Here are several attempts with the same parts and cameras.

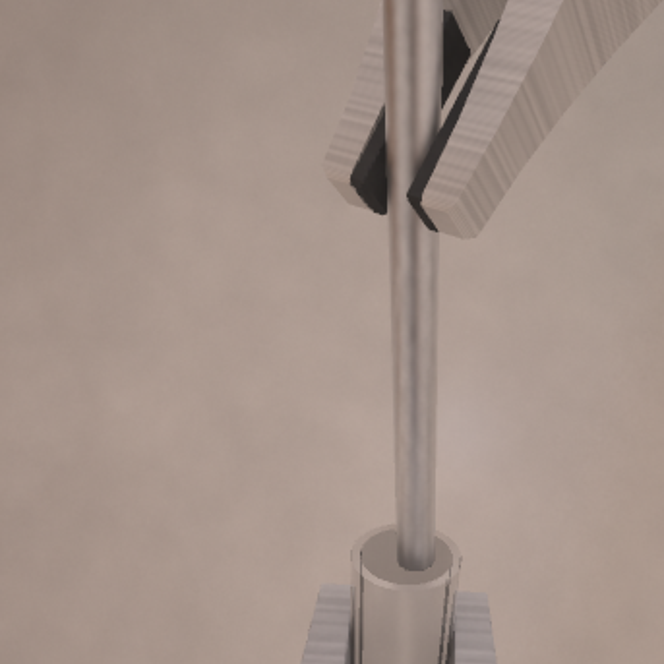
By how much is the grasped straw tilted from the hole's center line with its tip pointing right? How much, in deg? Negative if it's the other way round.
3
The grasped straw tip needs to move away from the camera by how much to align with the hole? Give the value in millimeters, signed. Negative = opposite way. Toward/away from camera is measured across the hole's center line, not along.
1.2
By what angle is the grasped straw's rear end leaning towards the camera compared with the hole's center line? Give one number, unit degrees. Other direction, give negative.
4

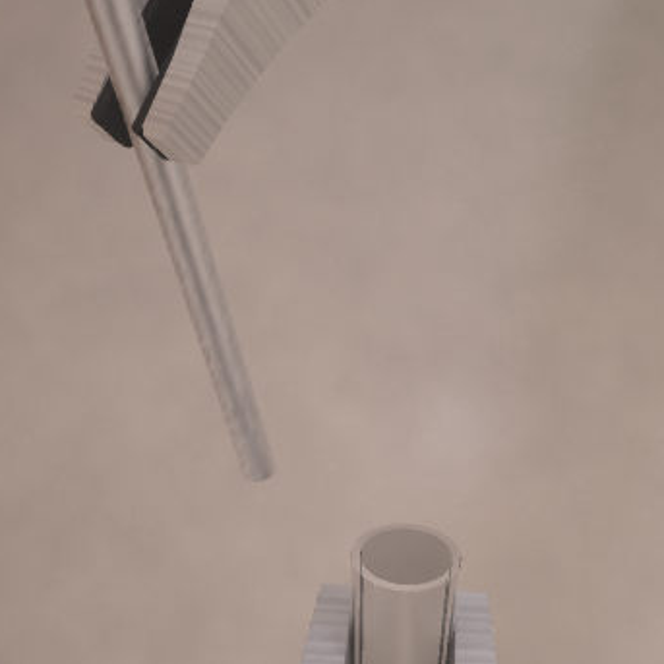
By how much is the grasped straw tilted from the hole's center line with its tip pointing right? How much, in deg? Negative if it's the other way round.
11
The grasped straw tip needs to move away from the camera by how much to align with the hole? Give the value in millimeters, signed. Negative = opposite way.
-23.5
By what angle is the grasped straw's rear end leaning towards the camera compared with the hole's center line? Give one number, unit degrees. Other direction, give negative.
2

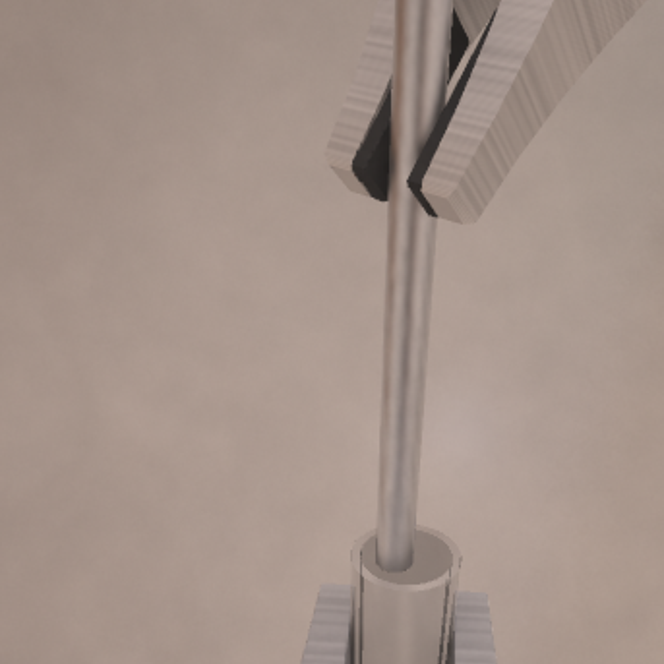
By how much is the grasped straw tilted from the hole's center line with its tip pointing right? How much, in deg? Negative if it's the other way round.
0
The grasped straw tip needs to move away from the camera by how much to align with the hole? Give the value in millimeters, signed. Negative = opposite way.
2.2
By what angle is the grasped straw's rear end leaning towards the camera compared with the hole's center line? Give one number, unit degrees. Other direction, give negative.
0

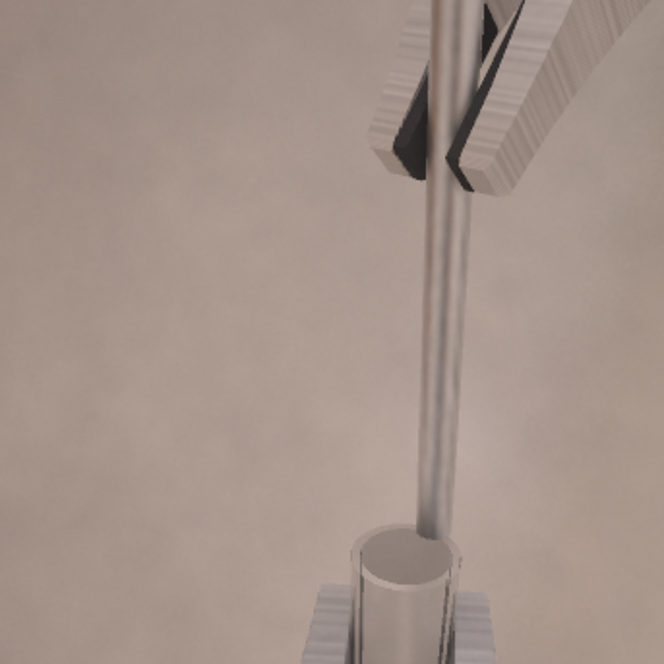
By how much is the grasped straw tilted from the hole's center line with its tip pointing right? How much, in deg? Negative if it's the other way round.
2
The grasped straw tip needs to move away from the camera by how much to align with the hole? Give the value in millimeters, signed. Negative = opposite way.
-6.3
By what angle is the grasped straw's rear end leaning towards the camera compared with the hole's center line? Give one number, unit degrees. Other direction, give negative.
-1

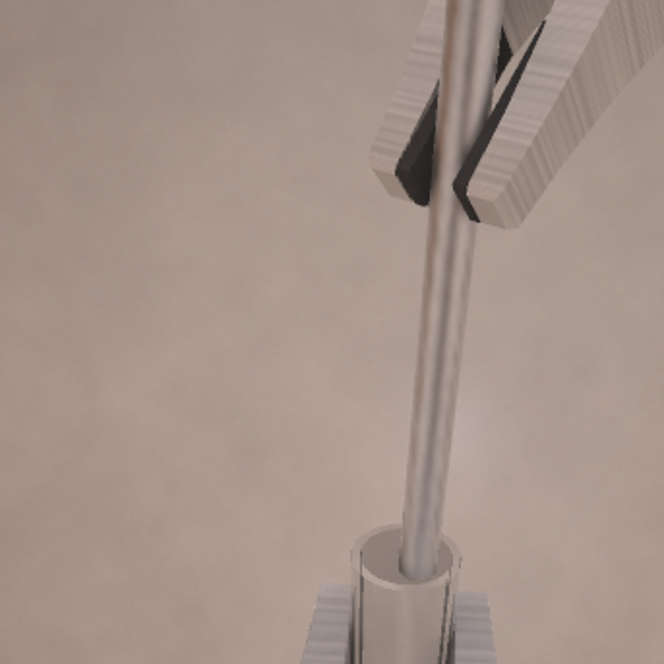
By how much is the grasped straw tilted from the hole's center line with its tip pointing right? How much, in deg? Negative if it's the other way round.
-1
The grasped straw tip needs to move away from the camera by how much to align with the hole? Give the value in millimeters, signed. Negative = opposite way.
3.9
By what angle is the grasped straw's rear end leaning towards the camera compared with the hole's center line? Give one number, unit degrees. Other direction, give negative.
-2
